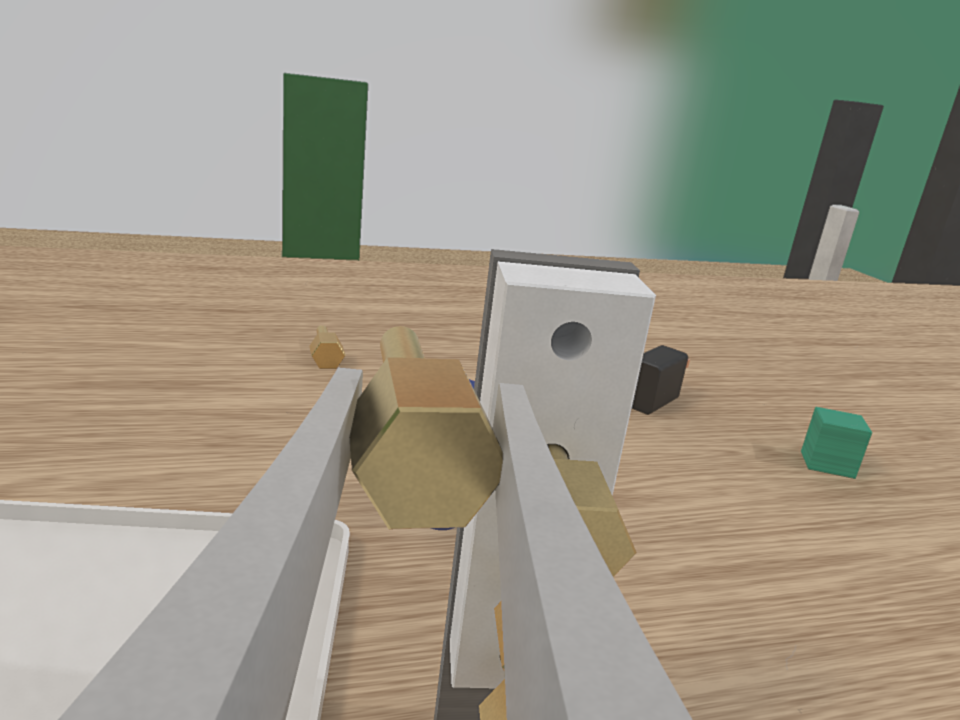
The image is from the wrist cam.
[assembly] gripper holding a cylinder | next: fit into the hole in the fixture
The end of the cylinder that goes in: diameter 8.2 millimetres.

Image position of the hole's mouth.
(571, 341)
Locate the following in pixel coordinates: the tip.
(399, 344)
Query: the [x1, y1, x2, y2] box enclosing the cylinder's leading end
[379, 325, 418, 361]
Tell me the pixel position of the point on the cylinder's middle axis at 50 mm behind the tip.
(433, 469)
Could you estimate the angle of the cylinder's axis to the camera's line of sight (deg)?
22°
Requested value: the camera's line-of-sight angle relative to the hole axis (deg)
24°
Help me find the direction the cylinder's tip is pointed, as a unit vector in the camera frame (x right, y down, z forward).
[-0.20, -0.39, 0.90]
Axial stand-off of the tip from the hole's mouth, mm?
10.0 mm
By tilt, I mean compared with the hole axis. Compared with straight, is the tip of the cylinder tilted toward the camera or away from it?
The tip is tilted 2° toward the camera.
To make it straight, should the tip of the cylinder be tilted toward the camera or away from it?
The tip should be tilted 2° away from the camera.
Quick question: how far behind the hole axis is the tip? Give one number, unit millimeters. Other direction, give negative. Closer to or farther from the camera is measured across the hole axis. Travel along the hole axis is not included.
-12.9
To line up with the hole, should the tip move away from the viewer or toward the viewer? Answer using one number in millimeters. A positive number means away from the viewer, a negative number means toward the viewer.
12.9
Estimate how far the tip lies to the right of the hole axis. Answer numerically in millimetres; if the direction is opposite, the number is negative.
-36.6
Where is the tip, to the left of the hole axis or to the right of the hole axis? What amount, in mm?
Left, 36.6 mm
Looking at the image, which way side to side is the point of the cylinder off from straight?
Left
